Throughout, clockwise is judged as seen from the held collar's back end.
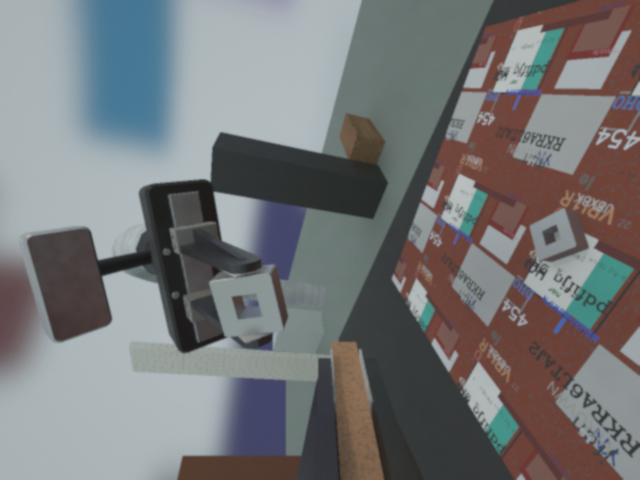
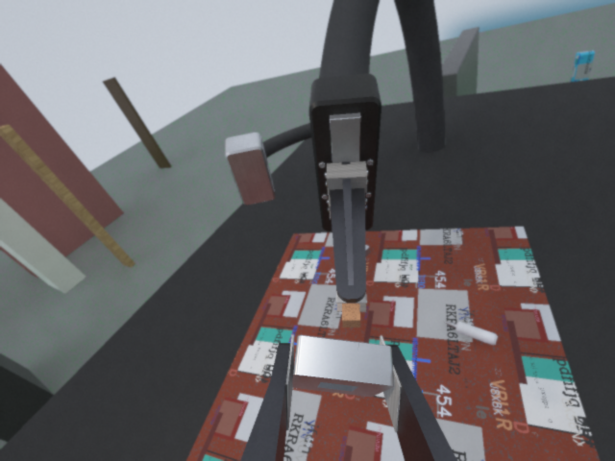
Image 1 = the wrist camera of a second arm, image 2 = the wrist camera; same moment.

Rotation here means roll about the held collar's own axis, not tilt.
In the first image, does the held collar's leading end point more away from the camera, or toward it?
toward
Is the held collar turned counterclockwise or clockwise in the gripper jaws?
clockwise
